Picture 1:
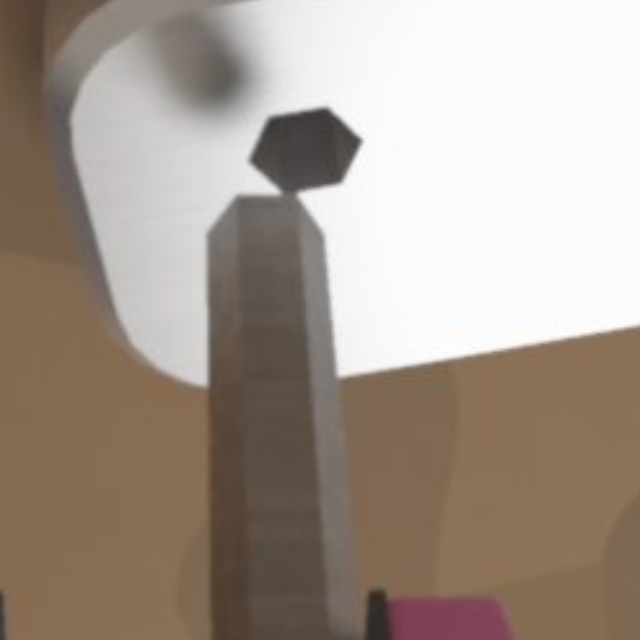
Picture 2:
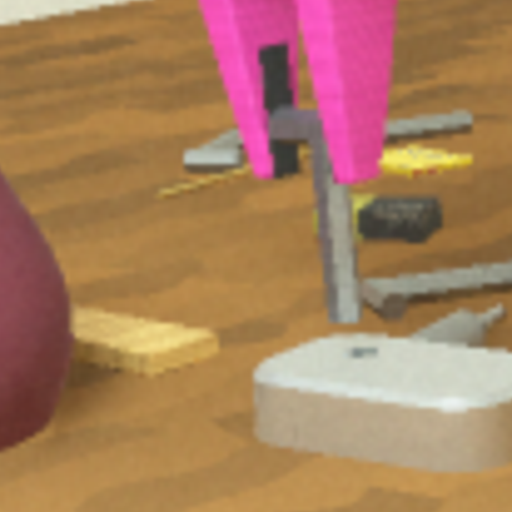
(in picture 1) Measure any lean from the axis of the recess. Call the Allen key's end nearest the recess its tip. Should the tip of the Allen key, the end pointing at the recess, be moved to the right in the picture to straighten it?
No

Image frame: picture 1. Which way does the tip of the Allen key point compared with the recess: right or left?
Right

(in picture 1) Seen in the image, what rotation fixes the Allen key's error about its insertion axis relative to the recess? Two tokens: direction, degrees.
anticlockwise 10

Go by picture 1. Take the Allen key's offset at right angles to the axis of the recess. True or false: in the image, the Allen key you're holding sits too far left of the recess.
True

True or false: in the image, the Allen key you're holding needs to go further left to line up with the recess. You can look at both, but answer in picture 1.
False
